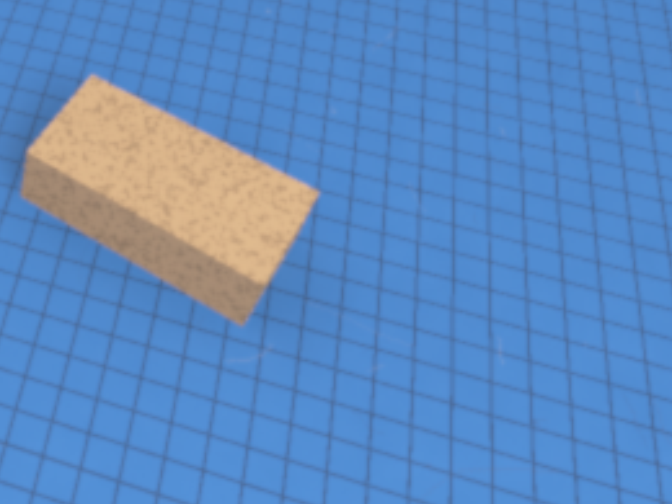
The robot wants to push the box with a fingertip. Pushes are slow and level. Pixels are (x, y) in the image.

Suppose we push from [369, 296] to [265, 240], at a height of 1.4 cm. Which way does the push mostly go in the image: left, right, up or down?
left

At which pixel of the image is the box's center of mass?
[163, 194]

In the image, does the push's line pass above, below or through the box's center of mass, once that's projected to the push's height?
Through it

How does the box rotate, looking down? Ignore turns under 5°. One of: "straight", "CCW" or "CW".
straight
